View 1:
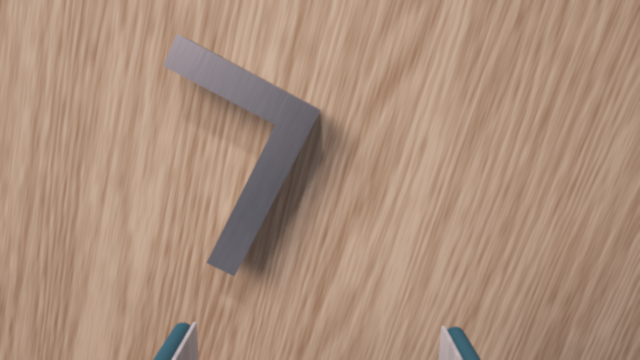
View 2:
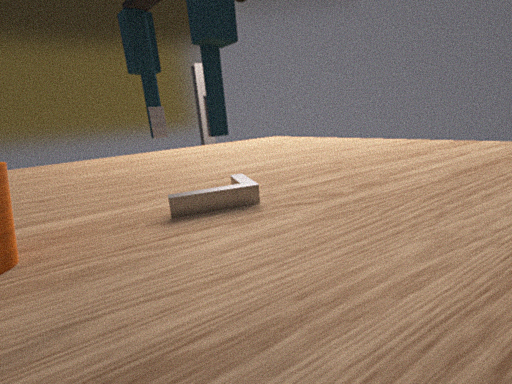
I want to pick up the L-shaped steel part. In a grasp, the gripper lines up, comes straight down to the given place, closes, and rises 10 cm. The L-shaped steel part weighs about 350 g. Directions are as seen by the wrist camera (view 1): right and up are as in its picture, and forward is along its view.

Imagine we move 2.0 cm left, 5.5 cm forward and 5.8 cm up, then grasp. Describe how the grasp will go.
It's held firmly, and lifts cleanly.

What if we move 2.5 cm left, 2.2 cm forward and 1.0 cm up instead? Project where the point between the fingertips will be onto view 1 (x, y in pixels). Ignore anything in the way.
(256, 293)

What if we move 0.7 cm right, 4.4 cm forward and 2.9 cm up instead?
(334, 237)

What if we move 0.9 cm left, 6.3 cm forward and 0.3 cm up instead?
(301, 283)

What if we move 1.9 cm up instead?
(318, 285)
